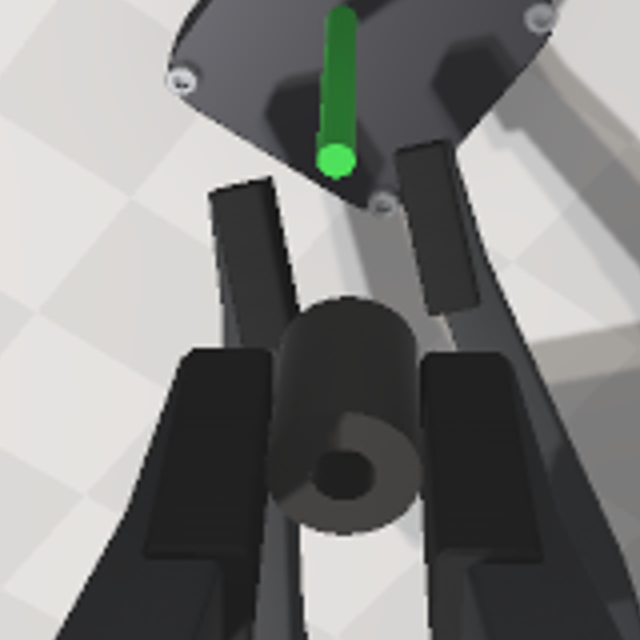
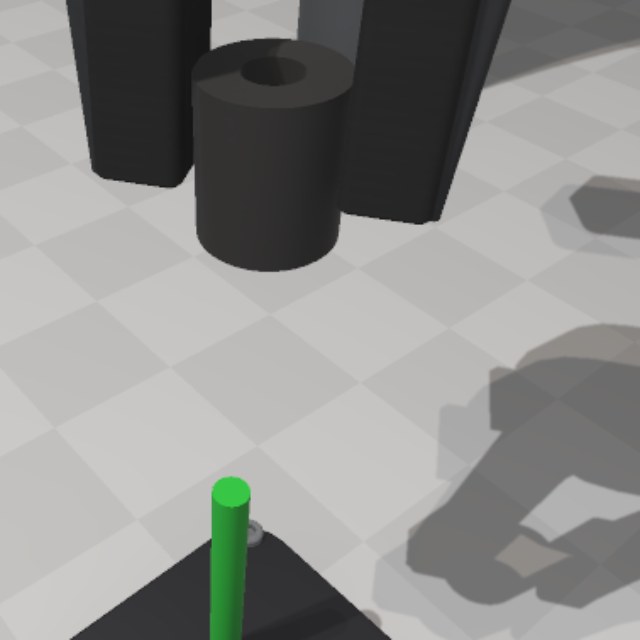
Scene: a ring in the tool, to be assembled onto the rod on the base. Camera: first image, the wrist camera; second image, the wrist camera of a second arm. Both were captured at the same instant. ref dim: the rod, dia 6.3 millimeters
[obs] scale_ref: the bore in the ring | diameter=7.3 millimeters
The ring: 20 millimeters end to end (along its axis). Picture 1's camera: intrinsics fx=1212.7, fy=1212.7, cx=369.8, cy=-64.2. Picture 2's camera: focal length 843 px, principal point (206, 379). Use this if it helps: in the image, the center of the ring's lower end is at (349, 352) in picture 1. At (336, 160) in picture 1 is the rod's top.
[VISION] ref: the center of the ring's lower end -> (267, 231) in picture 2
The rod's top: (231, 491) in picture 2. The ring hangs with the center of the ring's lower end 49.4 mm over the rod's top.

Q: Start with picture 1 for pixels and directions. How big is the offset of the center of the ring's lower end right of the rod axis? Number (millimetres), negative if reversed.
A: 2.7

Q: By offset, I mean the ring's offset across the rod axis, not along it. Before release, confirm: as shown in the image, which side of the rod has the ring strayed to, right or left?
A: Right

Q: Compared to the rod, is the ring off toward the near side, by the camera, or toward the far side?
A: Toward the near side, 2.3 mm.

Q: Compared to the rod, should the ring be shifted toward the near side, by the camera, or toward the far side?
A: Toward the far side, 2.3 mm.
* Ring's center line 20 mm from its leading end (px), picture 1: (343, 474)
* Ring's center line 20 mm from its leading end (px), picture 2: (273, 72)
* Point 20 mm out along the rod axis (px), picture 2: (234, 406)
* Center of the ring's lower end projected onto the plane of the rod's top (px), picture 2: (250, 484)
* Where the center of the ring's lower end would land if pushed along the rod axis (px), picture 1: (353, 149)
